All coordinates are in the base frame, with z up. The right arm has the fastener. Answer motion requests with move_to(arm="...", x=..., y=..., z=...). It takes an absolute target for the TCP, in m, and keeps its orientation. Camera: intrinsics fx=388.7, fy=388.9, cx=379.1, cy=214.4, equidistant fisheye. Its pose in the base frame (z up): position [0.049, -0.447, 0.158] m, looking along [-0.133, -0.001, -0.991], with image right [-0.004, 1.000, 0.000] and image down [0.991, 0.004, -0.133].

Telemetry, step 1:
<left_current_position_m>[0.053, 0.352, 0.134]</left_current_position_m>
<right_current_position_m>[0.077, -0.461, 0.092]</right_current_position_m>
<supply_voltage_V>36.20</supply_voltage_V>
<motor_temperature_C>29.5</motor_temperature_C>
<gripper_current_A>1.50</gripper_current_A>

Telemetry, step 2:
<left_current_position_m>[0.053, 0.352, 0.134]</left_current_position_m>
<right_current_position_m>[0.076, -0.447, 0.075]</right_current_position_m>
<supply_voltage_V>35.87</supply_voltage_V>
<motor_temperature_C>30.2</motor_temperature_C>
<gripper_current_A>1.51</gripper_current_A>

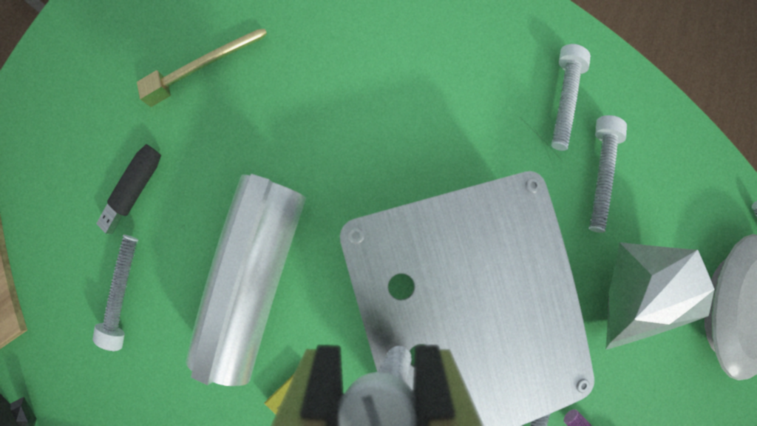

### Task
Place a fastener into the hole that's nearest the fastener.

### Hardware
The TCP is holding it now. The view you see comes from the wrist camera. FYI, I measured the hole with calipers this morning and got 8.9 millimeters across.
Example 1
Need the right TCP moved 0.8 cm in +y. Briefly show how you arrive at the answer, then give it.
Now at [0.076, -0.447, 0.075]
Move by [0.000, 0.008, 0.000]
x: 0.076 + 0.000 = 0.076
y: -0.447 + 0.008 = -0.439
z: 0.075 + 0.000 = 0.075
Answer: move_to(arm="right", x=0.076, y=-0.439, z=0.075)

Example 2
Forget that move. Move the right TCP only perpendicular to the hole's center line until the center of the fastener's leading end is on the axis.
move_to(arm="right", x=0.077, y=-0.440, z=0.075)
